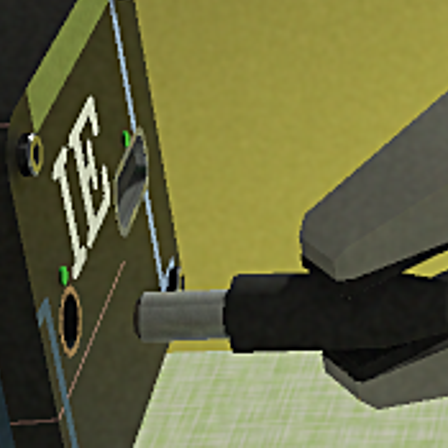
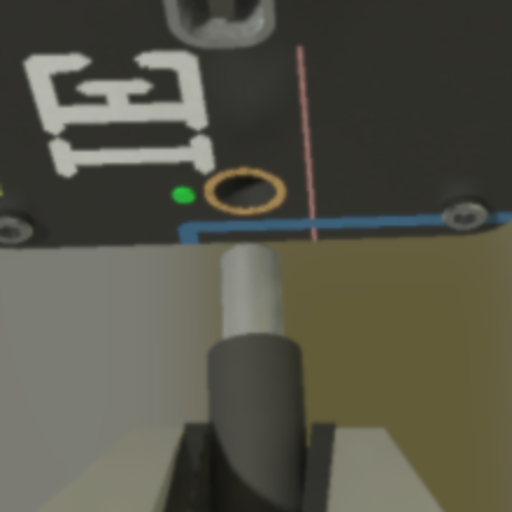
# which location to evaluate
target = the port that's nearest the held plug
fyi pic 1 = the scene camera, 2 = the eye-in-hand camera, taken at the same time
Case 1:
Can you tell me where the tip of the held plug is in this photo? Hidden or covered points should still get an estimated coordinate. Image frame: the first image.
x=137, y=317
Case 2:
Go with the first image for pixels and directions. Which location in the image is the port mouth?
x=70, y=321
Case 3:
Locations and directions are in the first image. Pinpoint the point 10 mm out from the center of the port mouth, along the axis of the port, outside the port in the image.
x=159, y=314
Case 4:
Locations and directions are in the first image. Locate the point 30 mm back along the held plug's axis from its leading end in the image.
x=403, y=307
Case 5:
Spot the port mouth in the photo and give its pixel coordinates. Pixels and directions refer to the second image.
x=245, y=191
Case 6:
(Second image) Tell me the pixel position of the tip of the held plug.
x=250, y=252
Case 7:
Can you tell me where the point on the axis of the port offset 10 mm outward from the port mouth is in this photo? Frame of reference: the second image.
x=244, y=280
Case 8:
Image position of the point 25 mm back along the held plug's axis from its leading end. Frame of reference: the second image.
x=260, y=498
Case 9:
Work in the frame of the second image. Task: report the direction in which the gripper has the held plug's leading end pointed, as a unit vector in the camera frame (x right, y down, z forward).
[-0.08, -0.86, 0.51]
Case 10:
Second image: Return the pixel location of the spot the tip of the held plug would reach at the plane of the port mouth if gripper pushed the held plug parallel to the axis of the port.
x=251, y=187
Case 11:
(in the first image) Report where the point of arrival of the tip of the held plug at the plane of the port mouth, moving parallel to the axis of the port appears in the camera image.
x=72, y=322
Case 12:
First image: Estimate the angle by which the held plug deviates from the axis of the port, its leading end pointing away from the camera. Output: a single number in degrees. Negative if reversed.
-1
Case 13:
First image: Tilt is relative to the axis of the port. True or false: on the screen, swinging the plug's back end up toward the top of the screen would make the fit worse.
False
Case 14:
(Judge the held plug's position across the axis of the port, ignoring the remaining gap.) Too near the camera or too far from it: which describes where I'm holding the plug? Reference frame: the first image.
Too far from it.
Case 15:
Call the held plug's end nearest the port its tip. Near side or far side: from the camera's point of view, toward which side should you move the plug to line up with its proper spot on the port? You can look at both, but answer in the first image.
Near side
